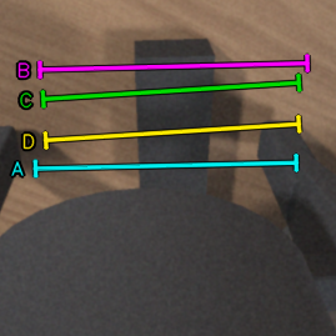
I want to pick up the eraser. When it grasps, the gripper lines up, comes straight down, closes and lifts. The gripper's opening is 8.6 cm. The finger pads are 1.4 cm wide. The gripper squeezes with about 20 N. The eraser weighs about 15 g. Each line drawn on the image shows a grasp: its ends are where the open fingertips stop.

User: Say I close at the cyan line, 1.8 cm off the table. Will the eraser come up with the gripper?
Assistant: No.
